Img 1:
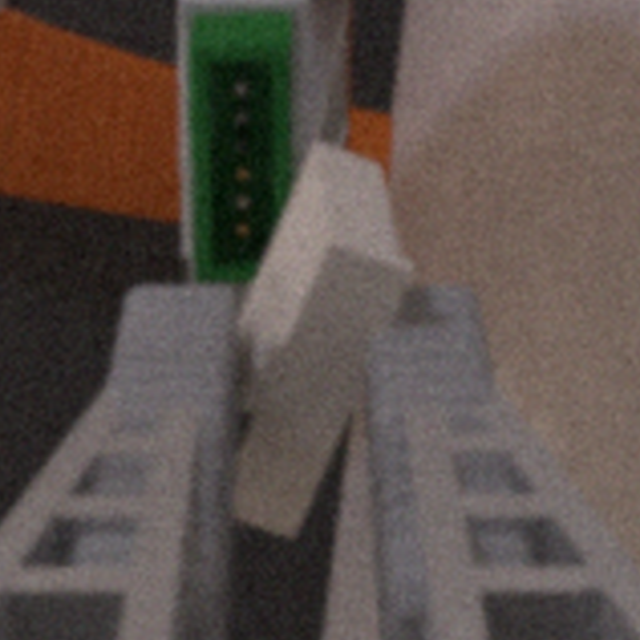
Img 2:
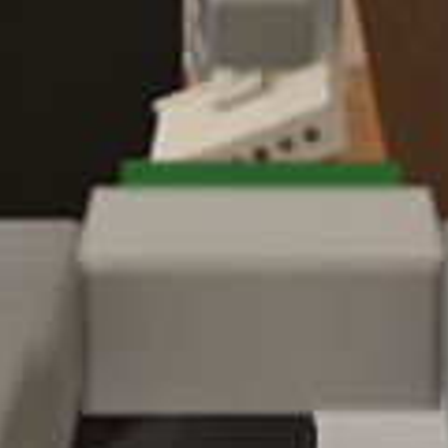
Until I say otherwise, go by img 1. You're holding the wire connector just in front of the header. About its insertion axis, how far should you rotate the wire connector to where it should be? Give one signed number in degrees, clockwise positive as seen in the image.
-22°
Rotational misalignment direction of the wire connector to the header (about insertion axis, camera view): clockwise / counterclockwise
clockwise
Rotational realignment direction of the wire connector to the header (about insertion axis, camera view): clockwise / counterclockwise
counterclockwise
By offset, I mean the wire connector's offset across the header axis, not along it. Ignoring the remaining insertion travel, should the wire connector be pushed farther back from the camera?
Yes.
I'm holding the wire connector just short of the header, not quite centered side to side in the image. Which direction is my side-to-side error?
Rightward.
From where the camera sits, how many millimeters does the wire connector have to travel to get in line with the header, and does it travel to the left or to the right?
4.9 mm, to the left
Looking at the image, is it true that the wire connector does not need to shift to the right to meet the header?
Yes
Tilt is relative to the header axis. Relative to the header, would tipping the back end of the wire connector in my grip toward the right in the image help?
No
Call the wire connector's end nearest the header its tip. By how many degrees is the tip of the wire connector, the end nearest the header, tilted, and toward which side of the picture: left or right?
2° to the left
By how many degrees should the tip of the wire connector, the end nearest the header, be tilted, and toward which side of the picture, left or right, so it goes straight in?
2° to the right
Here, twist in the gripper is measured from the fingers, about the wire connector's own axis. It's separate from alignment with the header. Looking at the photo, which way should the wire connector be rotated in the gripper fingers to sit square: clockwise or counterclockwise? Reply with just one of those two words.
counterclockwise
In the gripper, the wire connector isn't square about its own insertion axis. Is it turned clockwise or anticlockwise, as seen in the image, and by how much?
clockwise, 22°
